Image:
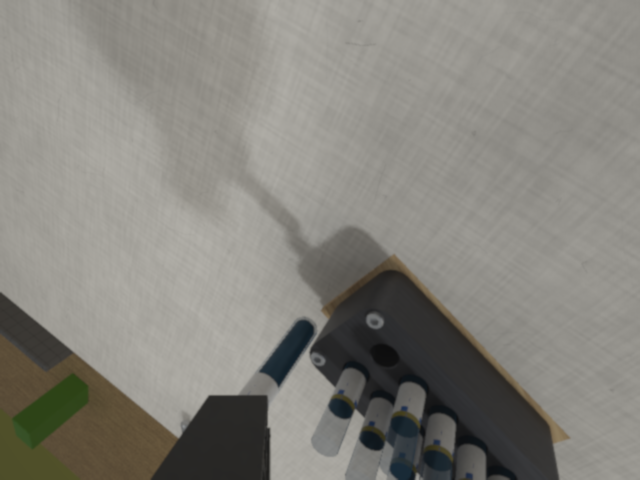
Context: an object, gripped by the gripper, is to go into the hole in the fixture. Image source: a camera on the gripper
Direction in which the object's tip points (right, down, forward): [0.38, -0.38, 0.84]
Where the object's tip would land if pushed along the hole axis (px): (313, 316)
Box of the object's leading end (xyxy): [296, 316, 317, 335]
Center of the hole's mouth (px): (384, 356)
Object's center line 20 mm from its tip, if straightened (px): (281, 362)
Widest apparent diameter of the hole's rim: 30 px
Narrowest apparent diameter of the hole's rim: 22 px
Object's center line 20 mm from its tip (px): (280, 362)
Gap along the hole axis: 6.4 mm
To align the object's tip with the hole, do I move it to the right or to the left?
Right
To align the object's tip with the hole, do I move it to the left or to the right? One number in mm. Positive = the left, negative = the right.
-29.4
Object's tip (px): (306, 326)
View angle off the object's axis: 44 degrees
